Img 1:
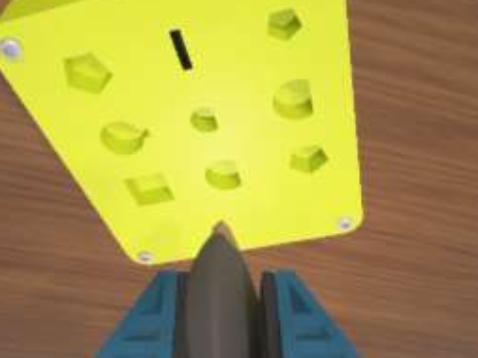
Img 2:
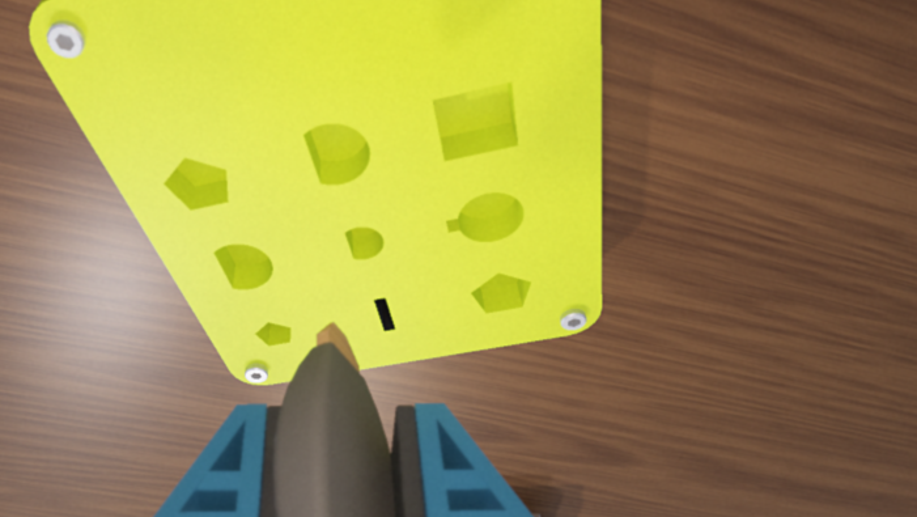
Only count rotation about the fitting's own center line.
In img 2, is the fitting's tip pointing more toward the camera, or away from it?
away
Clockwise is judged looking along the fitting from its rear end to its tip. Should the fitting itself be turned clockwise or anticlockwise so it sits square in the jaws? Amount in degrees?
clockwise, 29 deg
